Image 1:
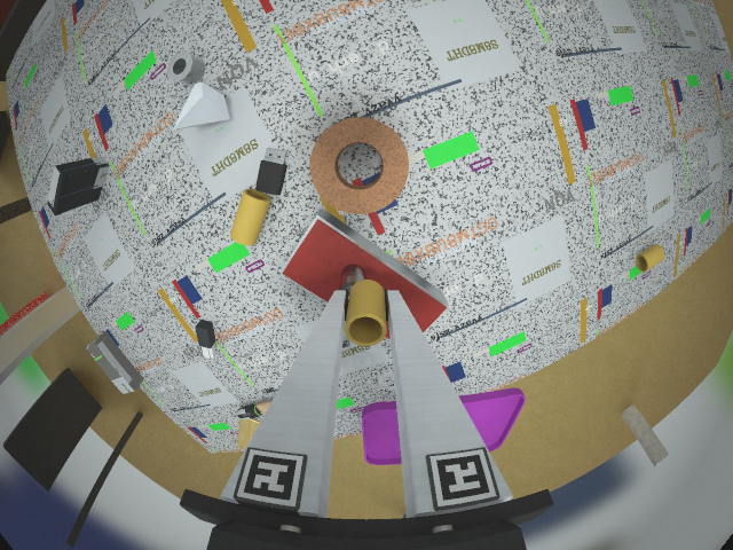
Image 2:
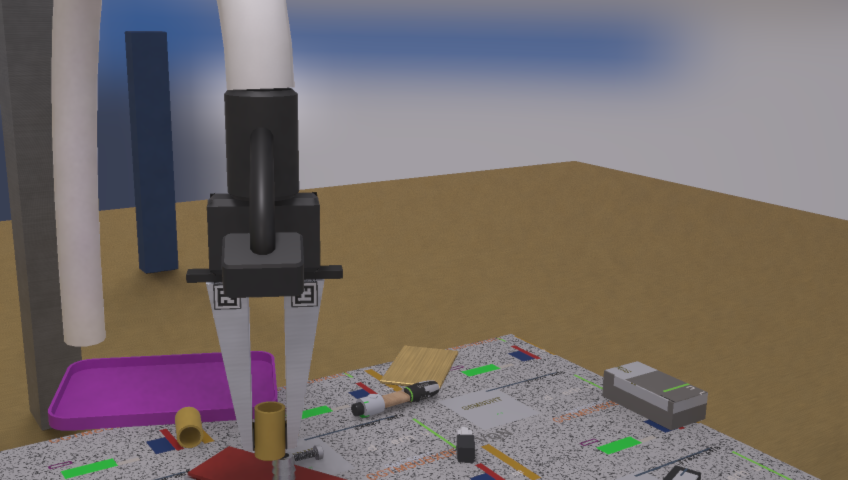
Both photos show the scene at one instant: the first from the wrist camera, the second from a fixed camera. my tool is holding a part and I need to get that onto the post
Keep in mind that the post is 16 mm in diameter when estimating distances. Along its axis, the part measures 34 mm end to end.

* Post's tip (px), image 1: x=351, y=291
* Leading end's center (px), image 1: x=367, y=294
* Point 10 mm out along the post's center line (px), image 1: x=351, y=300
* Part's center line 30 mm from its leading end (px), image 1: x=365, y=325
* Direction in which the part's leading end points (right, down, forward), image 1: [0.02, -0.42, 0.91]
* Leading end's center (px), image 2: x=270, y=454
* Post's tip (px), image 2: x=283, y=455
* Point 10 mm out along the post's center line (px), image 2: x=283, y=442
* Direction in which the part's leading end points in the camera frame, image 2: [-0.04, 0.97, 0.23]
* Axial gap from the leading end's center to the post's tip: 0.5 mm
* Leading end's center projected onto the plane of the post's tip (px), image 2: x=270, y=454
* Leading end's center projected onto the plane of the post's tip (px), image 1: x=367, y=294
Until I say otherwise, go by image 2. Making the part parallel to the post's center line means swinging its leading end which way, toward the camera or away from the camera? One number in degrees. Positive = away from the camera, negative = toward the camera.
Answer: 2
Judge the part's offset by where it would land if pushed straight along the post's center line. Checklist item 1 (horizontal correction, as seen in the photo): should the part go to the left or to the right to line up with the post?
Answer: Right
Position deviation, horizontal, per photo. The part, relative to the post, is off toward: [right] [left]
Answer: Left
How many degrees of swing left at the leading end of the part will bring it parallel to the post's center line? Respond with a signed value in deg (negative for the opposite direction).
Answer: -1
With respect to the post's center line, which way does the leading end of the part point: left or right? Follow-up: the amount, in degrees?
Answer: Left, 1°
